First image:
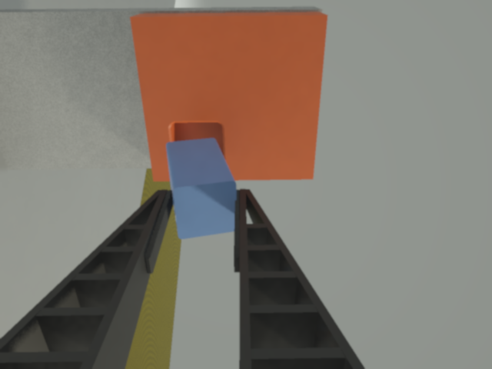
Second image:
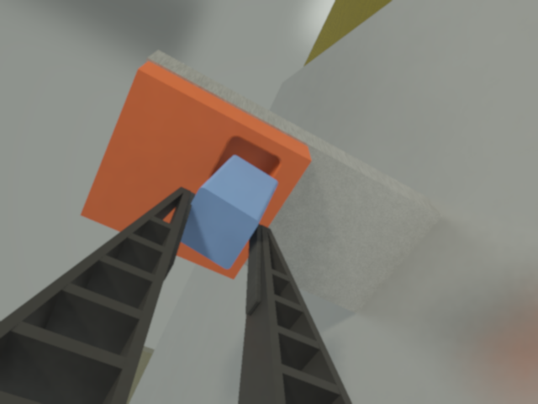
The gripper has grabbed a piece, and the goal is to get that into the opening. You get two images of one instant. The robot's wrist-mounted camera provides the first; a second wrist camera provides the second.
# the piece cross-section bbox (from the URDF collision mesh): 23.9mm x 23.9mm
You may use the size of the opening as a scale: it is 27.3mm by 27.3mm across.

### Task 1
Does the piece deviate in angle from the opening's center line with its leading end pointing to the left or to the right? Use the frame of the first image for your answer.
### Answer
Left
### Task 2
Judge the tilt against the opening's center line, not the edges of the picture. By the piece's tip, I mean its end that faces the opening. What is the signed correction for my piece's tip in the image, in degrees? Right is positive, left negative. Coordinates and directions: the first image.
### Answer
13.0°
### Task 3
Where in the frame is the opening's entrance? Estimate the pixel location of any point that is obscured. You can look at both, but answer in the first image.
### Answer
(197, 147)
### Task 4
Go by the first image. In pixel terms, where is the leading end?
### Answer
(192, 162)
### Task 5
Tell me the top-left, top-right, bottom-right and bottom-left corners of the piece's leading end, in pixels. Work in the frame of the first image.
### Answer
(165, 142), (216, 137), (217, 181), (170, 186)
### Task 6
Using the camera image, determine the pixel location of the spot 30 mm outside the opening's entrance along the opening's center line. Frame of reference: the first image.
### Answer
(191, 172)
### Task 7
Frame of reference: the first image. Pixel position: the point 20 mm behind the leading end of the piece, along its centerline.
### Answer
(198, 181)
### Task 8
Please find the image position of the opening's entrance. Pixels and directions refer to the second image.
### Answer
(245, 170)
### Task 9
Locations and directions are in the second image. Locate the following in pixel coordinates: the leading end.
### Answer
(243, 189)
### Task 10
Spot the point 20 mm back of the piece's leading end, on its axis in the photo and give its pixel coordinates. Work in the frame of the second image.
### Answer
(232, 205)
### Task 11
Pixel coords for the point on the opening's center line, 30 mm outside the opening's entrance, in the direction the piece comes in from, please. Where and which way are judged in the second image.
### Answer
(242, 199)
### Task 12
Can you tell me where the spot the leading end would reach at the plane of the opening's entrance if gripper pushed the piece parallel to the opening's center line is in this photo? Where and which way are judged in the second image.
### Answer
(245, 171)
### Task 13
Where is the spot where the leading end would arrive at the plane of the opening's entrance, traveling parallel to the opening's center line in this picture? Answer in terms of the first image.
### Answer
(197, 146)
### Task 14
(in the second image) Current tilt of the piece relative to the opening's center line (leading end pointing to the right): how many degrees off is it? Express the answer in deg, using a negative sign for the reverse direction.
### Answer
11.9
